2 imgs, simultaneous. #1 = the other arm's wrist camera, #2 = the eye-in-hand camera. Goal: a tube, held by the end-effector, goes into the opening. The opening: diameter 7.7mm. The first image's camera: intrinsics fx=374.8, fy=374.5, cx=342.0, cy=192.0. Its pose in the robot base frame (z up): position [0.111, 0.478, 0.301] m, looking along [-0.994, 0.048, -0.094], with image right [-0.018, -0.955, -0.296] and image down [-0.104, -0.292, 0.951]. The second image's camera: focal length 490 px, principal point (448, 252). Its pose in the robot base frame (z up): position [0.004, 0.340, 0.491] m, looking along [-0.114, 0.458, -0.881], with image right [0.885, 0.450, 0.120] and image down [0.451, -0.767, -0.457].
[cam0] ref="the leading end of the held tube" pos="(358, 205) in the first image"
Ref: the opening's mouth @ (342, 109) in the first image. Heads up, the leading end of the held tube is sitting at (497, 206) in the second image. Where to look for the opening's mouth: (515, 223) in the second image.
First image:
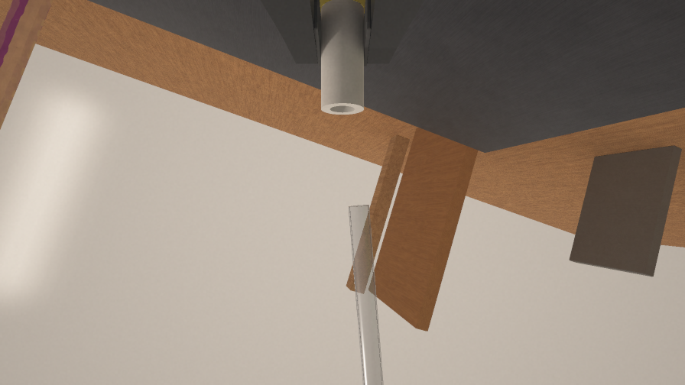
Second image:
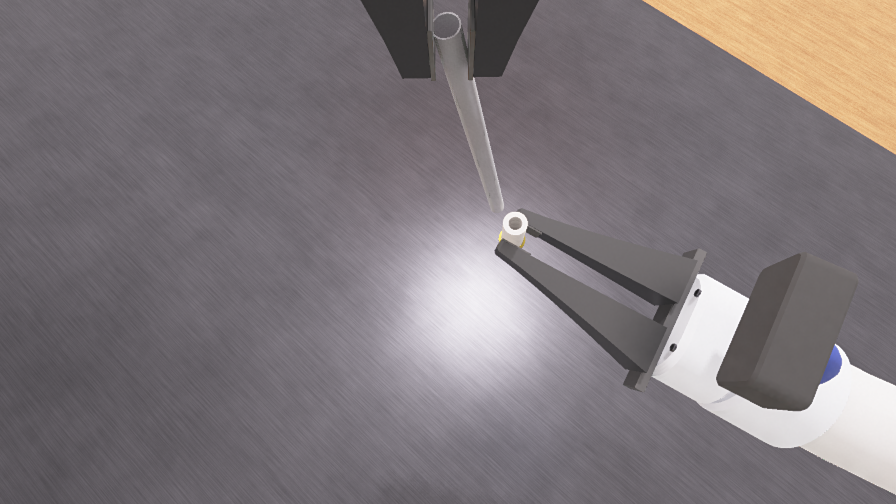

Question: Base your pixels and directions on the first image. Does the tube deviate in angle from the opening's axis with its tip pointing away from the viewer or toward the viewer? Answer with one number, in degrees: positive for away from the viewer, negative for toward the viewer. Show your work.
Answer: If it were straight, the tube would be seen about 90° from end-on
It's seen about 94° from end-on
Its back end leans 94 - 90 = 4° away from the viewer, so its tip points toward the viewer
So: -4

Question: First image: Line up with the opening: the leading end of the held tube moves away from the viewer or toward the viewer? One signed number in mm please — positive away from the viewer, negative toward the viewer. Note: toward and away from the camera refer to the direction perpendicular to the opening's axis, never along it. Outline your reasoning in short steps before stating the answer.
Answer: The first image: tip at (358, 205), opening at (342, 109)
The second image: tip at (497, 206), opening at (515, 223)
Let g be the gap along the axis, d the offset away from the first image's camera, and s the offset to the right in the first image
s ≈ 5.1 mm
In the first image it looks 31.0 mm out along the axis: 0.97 g + 0.26 d - 0.01 s = 31.0
In the second image it looks -10.3 mm across the axis (right is positive): -0.97 d - 0.25 s = -10.3
Solving: g = 29.5 mm, d = 9.3 mm
So: -9.3

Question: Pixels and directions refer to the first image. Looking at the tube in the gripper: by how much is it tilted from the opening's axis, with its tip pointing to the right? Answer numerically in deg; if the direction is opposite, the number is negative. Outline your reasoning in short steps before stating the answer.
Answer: Tip at (358, 205)
50 mm back along its center line: (370, 355)
If it were straight, that would be at (358, 361)
The difference has a component of 12.3 px to the right
At about 3.06 px/mm, that's 12.3 / 3.06 = 4.0 mm
Its back end leans asin(4.0 / 50) = 5° that way, so its tip points to the left
So: -5
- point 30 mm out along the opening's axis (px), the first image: (342, 207)
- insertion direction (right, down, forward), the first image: [0.00, -1.00, 0.04]
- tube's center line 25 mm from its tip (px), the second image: (492, 189)
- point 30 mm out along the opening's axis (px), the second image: (519, 205)
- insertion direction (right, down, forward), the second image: [0.07, 0.24, 0.97]
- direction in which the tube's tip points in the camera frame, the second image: [0.18, 0.20, 0.96]
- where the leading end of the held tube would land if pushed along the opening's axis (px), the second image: (495, 224)
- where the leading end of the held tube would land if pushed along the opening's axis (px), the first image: (358, 116)
